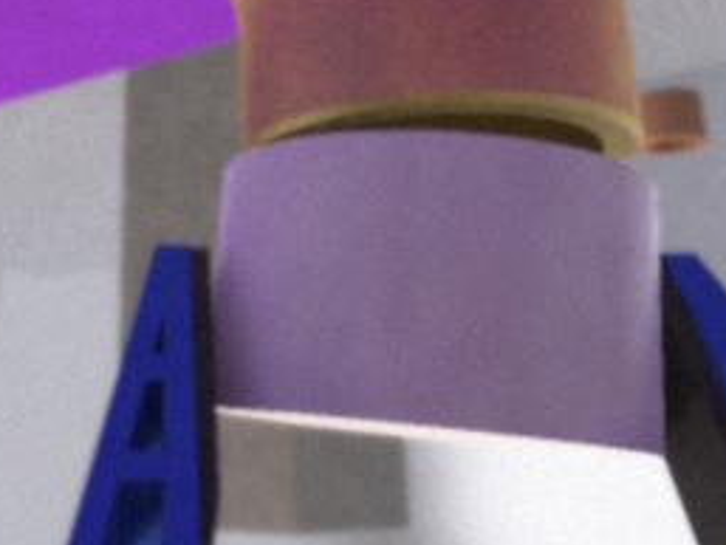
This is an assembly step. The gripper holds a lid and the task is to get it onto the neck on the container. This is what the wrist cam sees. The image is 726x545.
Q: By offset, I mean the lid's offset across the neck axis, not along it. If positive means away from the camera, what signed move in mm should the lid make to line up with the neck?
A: -2.3 mm
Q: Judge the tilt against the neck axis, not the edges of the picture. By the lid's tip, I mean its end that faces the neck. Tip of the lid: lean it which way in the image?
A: Left
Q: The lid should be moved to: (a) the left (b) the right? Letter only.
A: b
